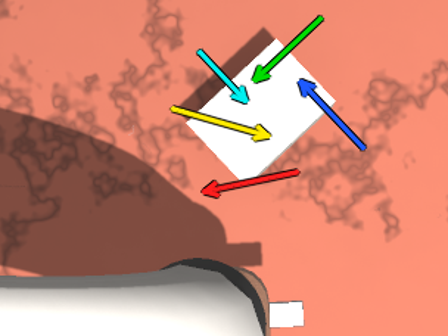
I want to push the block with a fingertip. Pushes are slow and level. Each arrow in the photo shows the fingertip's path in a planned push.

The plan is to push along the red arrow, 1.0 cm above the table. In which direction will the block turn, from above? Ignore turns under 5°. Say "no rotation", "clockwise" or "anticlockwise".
clockwise
